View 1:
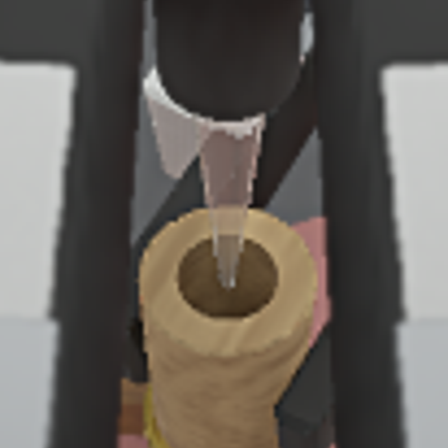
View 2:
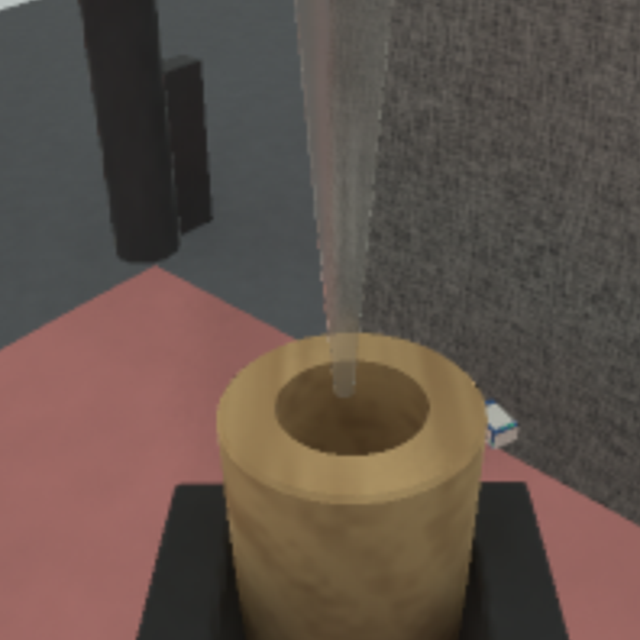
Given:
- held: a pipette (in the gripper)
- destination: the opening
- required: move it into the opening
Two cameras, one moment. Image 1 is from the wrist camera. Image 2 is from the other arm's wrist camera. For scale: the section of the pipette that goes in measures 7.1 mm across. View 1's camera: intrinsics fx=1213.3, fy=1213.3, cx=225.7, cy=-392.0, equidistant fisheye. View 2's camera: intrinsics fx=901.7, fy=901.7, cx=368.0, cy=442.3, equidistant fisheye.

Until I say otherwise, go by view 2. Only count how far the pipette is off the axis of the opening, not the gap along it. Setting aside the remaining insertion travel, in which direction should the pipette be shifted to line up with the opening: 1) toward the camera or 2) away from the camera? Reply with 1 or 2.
1
